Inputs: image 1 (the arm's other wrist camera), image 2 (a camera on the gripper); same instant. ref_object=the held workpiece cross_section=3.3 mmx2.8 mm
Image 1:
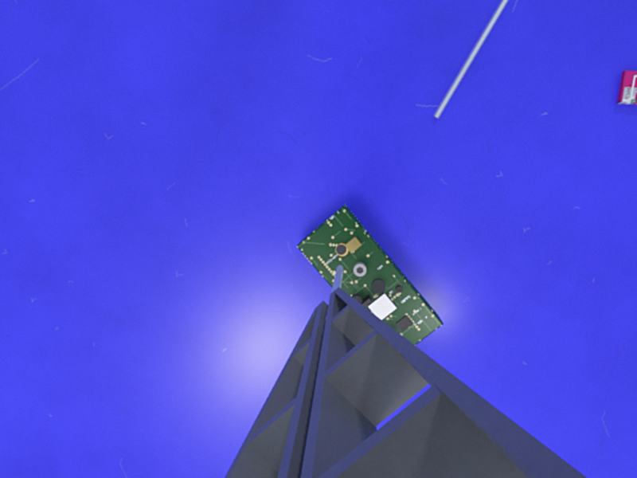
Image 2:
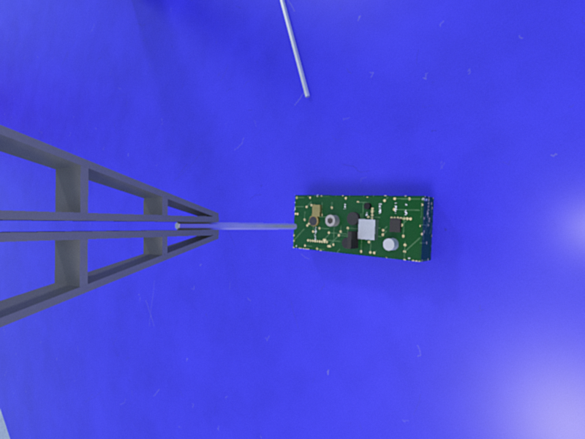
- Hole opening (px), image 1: [359, 270]
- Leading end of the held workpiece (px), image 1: [340, 268]
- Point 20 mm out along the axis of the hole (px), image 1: [360, 279]
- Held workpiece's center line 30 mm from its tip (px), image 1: [337, 283]
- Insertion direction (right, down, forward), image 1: [0.09, -0.14, 0.99]
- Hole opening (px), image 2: [330, 220]
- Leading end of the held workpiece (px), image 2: [294, 226]
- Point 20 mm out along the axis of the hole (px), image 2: [309, 220]
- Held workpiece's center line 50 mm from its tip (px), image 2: [226, 226]
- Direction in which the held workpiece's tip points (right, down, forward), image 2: [0.61, 0.02, 0.79]
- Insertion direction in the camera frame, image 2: [0.61, 0.02, 0.79]
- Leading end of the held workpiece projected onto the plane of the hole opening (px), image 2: [315, 226]
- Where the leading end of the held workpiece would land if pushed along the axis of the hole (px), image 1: [341, 260]

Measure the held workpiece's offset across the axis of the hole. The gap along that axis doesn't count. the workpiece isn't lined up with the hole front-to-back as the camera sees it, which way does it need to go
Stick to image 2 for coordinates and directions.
forward, toward the camera

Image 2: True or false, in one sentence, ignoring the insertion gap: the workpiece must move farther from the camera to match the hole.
False, it must not move farther from the camera.

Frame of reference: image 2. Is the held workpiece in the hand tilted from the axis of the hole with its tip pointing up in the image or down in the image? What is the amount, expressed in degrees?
0 degrees

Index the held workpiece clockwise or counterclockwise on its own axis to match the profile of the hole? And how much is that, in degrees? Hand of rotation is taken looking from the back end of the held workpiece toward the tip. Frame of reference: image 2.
Unclear from this view: somewhere between 13 degrees clockwise and 24 degrees counterclockwise. A closer look or another angle would help.

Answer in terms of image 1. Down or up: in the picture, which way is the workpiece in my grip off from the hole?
up
